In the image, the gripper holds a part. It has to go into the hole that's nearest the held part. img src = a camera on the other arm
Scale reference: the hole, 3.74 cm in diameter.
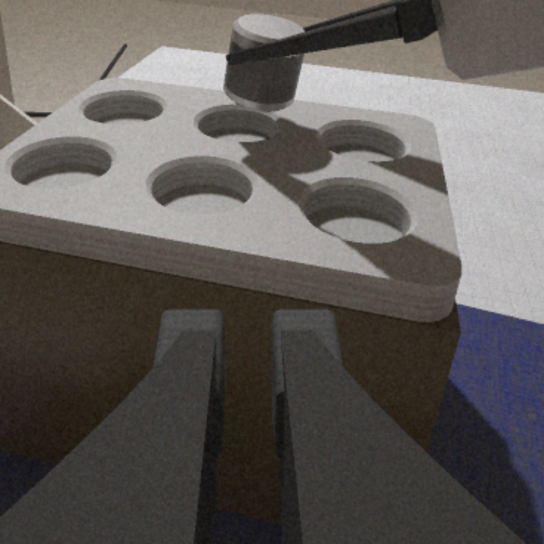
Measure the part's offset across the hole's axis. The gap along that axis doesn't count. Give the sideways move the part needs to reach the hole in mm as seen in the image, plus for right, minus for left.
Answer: -8 mm

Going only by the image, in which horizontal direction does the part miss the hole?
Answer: Rightward

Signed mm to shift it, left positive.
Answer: 8 mm

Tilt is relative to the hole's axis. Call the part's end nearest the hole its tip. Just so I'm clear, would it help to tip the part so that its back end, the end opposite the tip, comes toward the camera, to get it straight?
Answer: No

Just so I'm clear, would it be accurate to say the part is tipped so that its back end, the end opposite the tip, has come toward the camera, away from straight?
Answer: Yes

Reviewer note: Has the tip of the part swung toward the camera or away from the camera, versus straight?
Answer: The tip has swung 5° away from the camera.

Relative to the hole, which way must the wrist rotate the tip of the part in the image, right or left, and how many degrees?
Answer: Right, 7 degrees

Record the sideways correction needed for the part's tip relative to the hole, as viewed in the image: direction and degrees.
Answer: Right, 7°

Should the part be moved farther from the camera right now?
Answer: No
